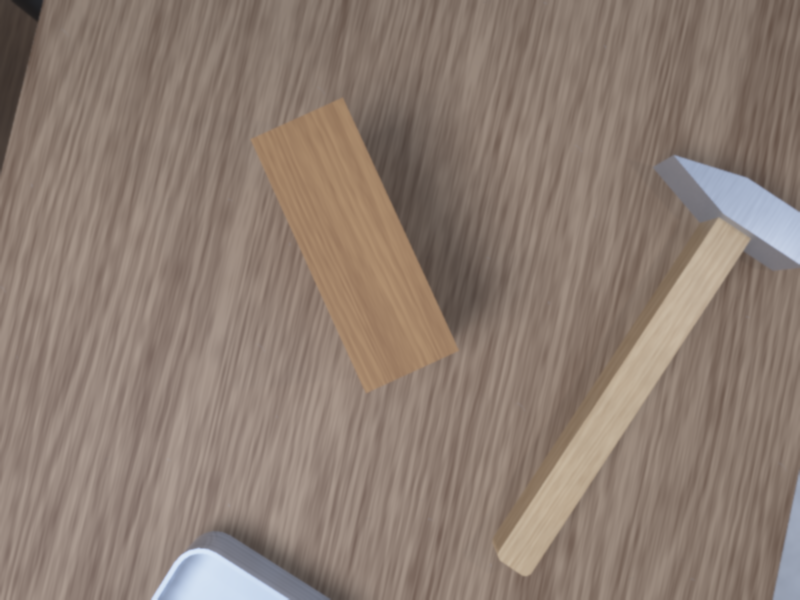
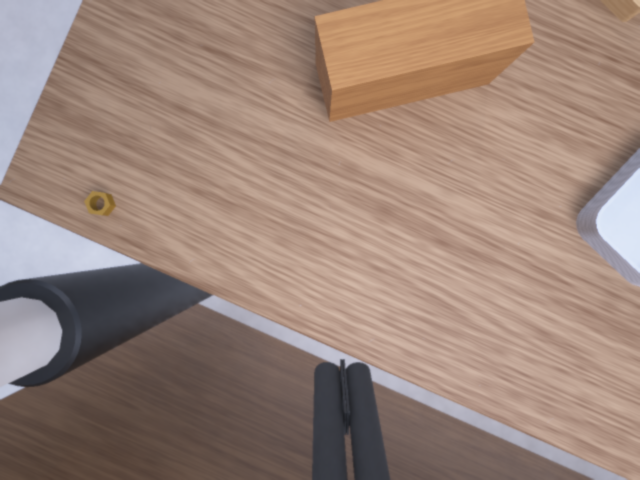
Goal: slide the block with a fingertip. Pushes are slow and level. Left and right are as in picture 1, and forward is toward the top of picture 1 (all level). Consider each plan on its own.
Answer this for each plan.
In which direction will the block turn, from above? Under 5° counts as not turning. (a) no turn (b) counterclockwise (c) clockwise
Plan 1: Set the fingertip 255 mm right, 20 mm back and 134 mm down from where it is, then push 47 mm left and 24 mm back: c
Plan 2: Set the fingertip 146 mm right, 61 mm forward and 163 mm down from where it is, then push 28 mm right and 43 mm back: a
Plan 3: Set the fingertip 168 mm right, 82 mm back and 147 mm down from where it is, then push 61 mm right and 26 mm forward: b
